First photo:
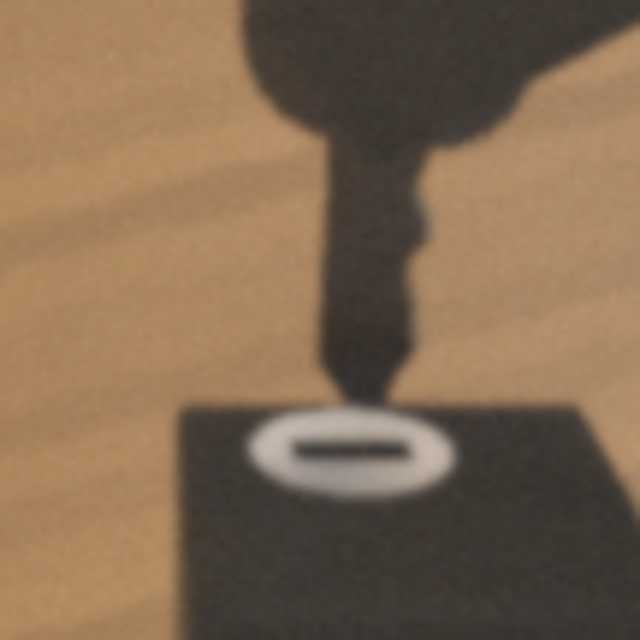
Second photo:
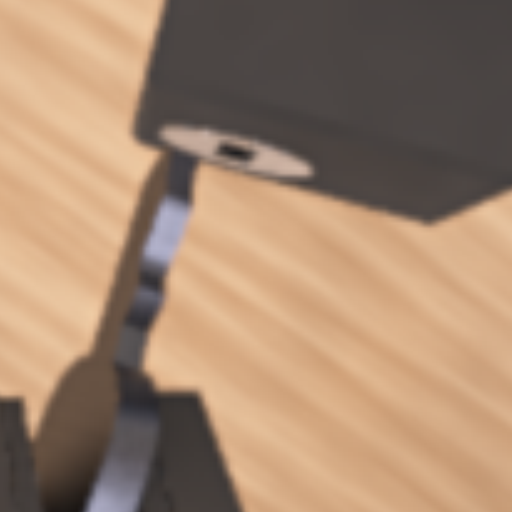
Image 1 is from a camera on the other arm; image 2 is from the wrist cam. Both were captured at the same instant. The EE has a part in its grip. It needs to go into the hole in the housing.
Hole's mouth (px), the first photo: (351, 450)
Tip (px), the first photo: (368, 405)
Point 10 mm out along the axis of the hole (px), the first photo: (359, 307)
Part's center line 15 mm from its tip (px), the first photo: (383, 190)
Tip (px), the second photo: (181, 150)
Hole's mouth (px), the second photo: (235, 152)
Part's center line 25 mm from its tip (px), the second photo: (90, 441)
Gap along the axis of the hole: 1.3 mm
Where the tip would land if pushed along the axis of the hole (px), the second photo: (185, 135)
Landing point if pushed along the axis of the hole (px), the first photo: (367, 423)
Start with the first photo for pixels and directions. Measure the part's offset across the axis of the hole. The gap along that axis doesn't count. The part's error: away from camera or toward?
Away from the camera.
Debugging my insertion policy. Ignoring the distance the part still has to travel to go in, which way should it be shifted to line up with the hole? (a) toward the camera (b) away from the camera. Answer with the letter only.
a
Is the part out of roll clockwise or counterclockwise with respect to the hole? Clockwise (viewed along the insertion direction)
Clockwise
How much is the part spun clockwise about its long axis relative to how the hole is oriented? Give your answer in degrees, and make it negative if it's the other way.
17
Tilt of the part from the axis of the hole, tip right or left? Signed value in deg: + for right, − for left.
-1
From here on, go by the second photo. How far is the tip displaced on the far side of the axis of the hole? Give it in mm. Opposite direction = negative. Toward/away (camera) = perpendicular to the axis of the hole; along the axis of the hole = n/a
-1.9
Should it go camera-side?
No.
